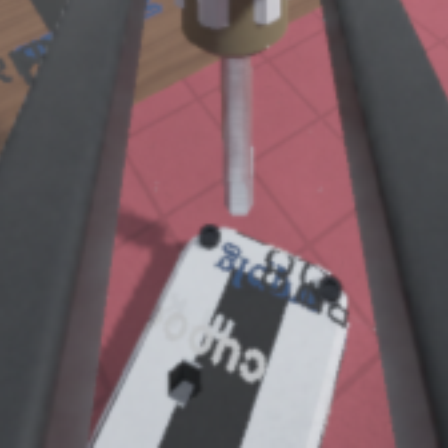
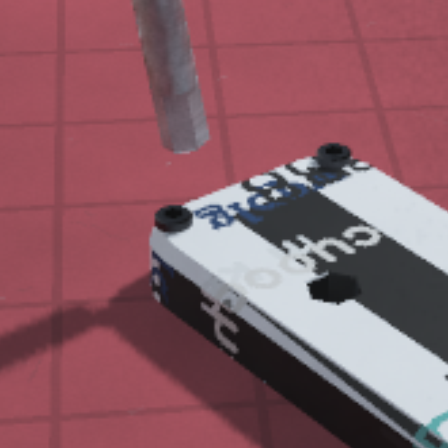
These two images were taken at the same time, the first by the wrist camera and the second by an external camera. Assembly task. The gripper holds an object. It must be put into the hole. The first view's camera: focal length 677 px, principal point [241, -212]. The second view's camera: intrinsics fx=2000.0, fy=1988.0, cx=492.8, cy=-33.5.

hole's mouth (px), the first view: [183, 381]
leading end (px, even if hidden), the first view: [238, 205]
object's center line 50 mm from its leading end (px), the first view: [234, 25]
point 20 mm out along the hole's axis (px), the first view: [179, 325]
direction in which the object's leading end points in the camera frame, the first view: [0.02, 0.97, 0.23]
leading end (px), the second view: [186, 144]
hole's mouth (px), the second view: [333, 287]
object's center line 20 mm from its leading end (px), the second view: [162, 26]
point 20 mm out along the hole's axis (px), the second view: [336, 168]
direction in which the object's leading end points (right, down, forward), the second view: [0.13, 0.93, 0.34]
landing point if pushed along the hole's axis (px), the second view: [187, 198]
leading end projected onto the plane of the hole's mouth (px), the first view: [239, 230]
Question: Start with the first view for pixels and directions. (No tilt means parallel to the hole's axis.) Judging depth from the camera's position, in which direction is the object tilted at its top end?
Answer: Away from the camera's position
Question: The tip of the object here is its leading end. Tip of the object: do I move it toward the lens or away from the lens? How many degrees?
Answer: Away from the lens, 11.2°
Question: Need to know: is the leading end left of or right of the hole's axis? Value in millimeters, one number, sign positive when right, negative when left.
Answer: 14
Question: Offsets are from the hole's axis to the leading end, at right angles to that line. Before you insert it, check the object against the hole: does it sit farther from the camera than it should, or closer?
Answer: Farther
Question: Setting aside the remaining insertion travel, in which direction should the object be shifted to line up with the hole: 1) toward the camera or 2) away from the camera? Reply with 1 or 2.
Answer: 1
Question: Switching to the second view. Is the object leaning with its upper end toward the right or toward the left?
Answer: Its upper end is leaning toward the left.
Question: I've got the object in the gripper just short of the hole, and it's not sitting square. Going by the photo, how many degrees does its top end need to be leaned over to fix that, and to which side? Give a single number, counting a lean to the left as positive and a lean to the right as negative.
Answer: -10.0°
